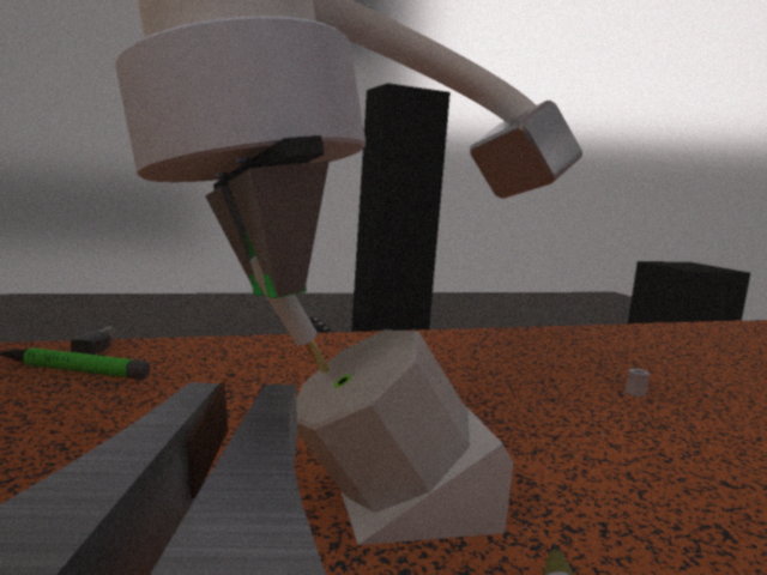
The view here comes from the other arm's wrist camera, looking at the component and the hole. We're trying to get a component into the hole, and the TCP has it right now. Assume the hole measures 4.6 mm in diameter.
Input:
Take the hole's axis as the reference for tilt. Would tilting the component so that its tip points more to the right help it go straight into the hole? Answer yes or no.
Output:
yes

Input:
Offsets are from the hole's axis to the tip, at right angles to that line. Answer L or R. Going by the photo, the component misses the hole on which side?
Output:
L

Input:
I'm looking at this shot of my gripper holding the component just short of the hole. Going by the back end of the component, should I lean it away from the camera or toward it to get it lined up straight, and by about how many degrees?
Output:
Away from the camera, 11°

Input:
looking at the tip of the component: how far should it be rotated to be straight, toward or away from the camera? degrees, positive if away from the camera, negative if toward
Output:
-11°

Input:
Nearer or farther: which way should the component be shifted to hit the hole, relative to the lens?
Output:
Nearer

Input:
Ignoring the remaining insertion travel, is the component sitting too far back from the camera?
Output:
Yes.
